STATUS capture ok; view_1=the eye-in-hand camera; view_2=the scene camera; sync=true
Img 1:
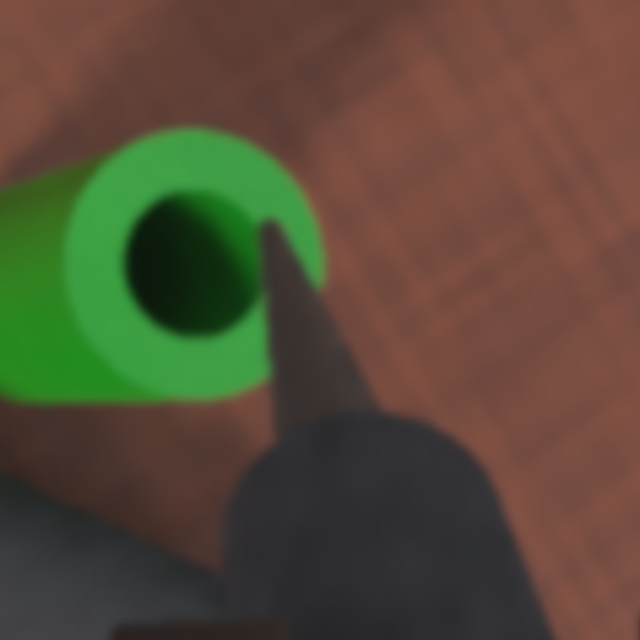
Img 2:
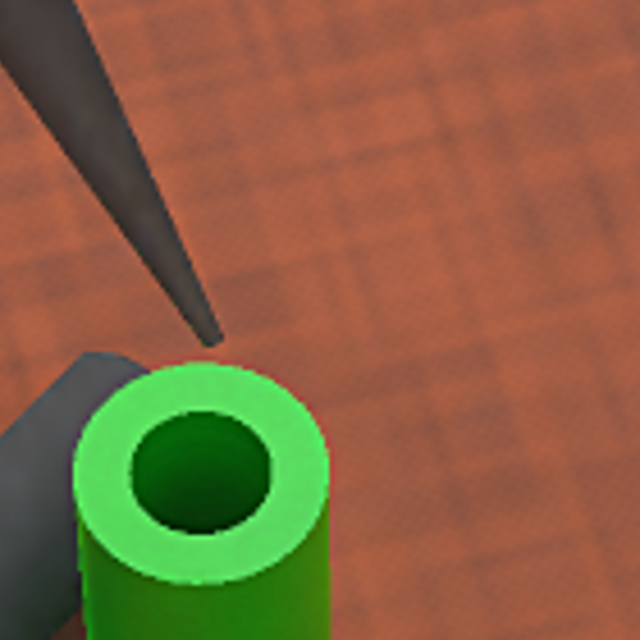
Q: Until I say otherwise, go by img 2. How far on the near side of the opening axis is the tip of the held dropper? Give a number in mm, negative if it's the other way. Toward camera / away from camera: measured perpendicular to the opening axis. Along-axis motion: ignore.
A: 0.1
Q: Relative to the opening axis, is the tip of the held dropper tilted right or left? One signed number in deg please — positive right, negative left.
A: 22
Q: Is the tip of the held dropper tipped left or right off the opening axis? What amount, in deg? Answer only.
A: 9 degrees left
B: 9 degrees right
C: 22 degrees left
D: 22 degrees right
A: D
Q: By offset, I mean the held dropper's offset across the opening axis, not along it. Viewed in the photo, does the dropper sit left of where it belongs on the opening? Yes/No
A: No
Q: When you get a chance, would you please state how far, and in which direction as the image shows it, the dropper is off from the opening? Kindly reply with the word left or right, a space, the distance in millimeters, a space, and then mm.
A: right 1.2 mm
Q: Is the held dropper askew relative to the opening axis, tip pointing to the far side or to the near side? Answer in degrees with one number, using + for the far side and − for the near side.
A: -19
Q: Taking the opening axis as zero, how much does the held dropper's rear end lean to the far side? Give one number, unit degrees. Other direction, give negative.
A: 19
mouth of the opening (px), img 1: [194, 263]
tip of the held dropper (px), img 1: [270, 228]
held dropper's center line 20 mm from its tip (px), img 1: [316, 385]
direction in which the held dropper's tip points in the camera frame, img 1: [-0.01, -0.31, 0.95]
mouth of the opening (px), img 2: [200, 472]
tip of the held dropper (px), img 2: [213, 339]
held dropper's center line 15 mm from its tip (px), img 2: [113, 167]
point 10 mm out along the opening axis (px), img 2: [196, 393]
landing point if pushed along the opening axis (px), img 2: [219, 472]
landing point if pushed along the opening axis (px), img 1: [189, 245]
